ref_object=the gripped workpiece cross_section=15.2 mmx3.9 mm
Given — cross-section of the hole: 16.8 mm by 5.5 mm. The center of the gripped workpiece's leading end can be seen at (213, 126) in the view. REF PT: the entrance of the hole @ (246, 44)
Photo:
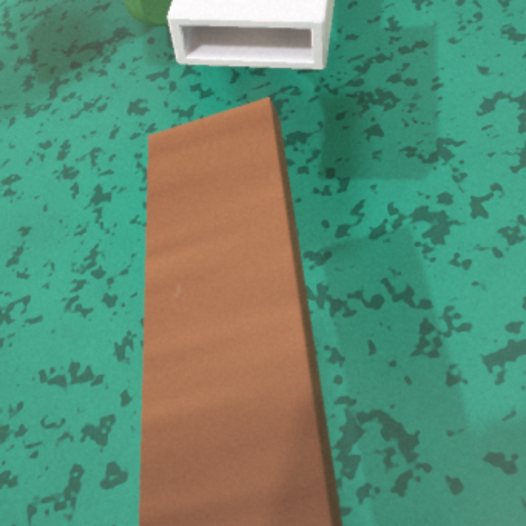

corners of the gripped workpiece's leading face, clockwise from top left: (148, 134), (269, 95), (279, 118), (161, 155)
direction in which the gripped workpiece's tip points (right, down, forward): [-0.04, -0.66, 0.75]
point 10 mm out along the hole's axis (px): (234, 99)
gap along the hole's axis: 14.7 mm
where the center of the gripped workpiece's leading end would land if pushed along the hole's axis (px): (233, 42)
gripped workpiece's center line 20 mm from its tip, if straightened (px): (179, 272)
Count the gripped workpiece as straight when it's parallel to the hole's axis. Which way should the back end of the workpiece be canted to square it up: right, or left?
It should be canted left.
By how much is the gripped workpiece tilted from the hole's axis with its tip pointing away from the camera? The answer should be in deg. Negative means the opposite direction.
+8.2
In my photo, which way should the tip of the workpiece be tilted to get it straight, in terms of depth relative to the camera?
Toward the camera
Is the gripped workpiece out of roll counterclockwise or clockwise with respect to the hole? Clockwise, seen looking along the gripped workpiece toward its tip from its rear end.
counterclockwise
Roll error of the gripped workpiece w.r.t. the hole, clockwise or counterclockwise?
counterclockwise
